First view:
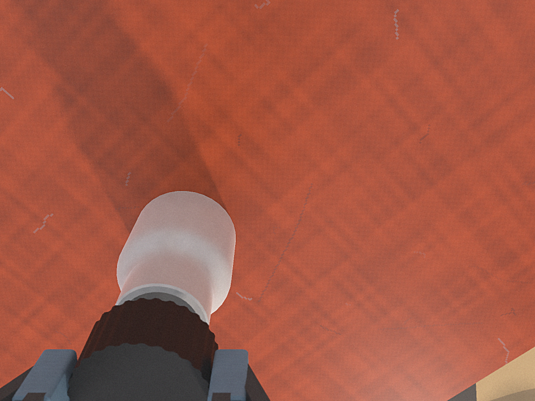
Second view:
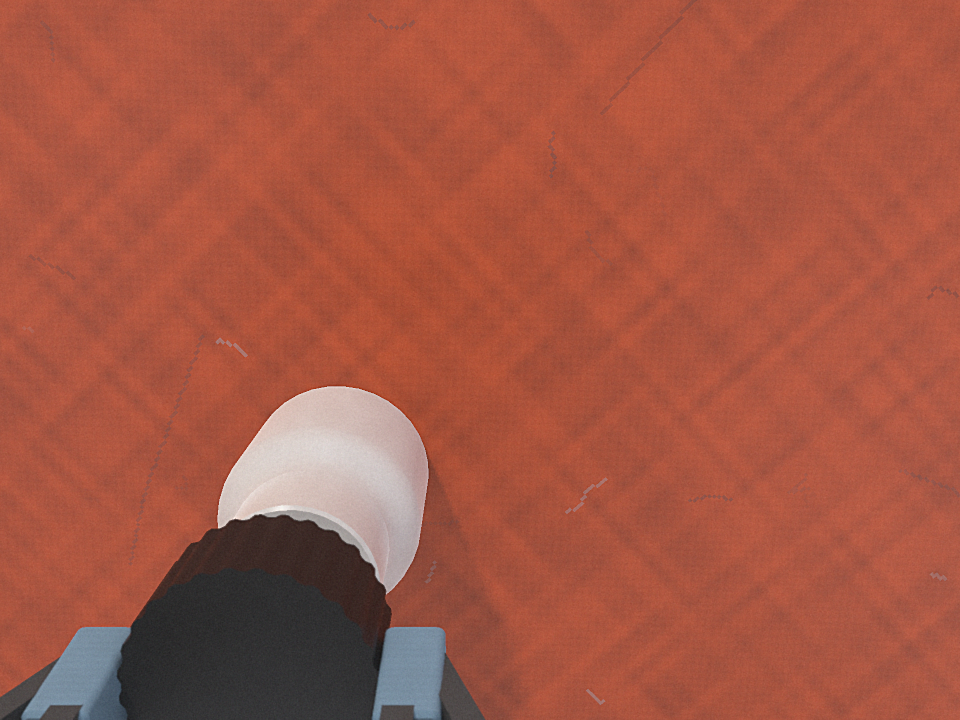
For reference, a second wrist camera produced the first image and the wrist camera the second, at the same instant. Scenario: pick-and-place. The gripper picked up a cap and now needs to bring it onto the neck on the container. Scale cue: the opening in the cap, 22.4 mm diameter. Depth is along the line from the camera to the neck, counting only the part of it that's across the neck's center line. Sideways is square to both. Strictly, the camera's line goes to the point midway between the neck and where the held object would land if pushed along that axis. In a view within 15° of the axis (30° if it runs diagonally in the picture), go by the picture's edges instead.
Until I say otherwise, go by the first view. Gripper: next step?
It's lined up and straight, so push it straight on.
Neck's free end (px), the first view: (160, 325)
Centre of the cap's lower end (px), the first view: (154, 351)
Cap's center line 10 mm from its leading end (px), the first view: (144, 386)
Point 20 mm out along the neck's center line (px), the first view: (140, 392)
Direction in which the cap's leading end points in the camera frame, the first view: [0.00, -0.42, 0.91]
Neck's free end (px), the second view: (293, 587)
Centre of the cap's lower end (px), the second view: (276, 622)
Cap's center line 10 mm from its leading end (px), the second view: (256, 670)
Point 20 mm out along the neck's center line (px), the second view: (256, 678)
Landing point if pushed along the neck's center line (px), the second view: (290, 587)
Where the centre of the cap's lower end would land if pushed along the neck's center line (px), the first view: (161, 325)
